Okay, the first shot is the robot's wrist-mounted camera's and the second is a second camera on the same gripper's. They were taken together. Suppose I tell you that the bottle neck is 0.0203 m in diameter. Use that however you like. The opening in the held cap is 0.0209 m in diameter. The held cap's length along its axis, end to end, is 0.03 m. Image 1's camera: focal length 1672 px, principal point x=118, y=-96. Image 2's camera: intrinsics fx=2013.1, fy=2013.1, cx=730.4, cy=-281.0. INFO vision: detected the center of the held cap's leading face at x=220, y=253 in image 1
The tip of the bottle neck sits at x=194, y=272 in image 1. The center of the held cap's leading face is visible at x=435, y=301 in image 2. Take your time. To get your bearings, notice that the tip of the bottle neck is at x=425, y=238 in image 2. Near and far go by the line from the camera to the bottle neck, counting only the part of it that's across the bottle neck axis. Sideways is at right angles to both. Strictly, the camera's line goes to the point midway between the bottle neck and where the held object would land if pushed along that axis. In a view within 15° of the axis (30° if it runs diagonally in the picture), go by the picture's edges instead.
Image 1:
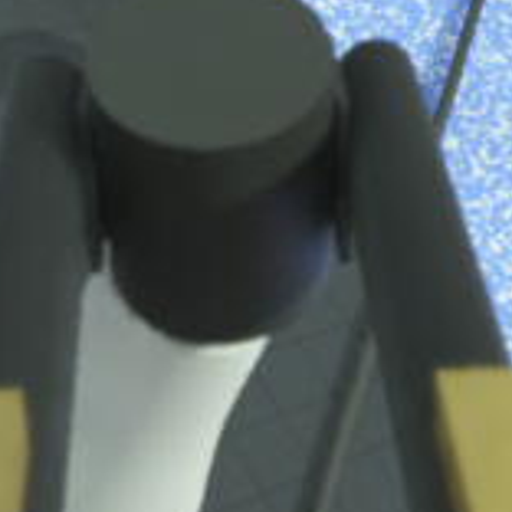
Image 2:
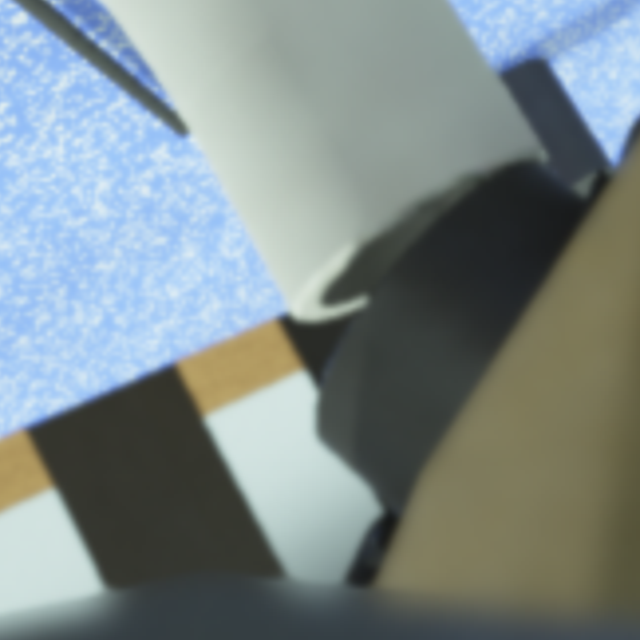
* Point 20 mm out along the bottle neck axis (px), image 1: x=253, y=152
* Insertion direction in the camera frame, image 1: [-0.27, 0.74, 0.62]
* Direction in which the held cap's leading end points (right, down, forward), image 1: [0.08, 0.76, 0.65]
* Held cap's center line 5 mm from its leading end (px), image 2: x=488, y=346
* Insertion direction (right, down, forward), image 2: [-0.55, -0.77, 0.33]
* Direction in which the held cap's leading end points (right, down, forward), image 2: [-0.78, -0.51, 0.36]
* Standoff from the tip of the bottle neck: 4.0 mm
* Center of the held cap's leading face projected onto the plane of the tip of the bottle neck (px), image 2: x=406, y=251
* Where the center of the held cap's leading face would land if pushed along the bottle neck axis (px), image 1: x=208, y=276

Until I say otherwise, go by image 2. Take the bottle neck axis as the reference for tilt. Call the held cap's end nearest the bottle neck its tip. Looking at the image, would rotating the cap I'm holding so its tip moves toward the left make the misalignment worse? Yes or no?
Yes

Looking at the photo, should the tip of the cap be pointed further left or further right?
It should be pointed further right.

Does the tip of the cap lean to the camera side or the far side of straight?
It leans to the far side, by 9°.
